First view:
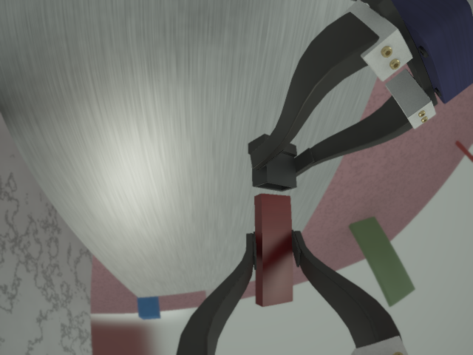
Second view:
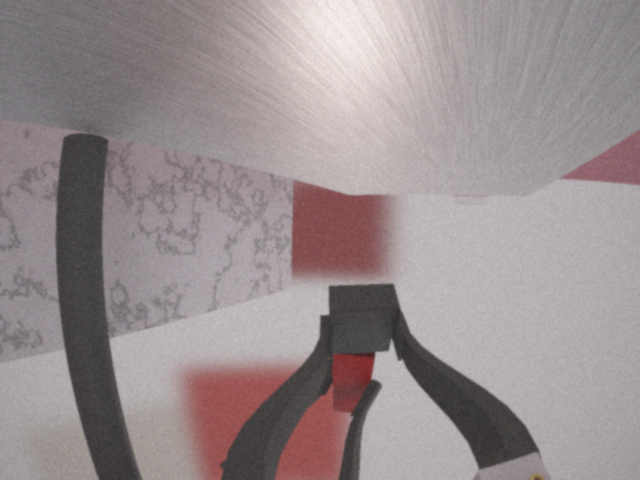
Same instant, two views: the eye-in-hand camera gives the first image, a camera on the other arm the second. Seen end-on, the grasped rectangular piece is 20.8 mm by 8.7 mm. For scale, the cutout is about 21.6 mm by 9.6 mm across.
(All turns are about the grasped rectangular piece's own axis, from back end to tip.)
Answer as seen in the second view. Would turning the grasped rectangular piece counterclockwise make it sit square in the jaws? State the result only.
No
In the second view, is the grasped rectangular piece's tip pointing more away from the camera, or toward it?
Toward
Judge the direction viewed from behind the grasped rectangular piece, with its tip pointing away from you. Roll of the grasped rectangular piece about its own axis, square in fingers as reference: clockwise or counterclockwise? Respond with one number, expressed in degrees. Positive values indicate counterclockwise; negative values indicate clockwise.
-27
